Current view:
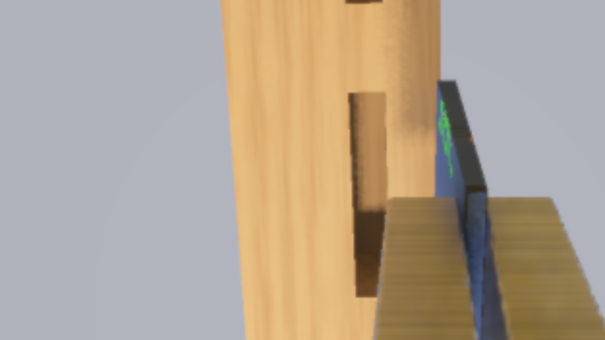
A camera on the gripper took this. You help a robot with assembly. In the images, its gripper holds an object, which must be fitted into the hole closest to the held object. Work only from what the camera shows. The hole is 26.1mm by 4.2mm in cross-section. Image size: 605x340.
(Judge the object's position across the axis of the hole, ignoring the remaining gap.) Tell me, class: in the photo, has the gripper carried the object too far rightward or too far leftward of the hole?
It has carried it too far rightward.

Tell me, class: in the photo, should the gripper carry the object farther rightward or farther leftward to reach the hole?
It should carry it farther leftward.

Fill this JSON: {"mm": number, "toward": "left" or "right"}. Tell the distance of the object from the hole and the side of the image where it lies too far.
{"mm": 9, "toward": "right"}

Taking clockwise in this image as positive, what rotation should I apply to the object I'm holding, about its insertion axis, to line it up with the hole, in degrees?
-2°

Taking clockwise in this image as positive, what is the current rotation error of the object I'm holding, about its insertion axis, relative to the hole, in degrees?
+2°

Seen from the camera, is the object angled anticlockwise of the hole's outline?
No

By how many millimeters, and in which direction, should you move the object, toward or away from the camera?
2 mm away from the camera

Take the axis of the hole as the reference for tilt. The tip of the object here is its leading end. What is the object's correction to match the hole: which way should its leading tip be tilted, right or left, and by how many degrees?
Right, 2 degrees

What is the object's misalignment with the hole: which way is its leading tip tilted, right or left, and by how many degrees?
Left, 2 degrees

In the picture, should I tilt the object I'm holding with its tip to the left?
No
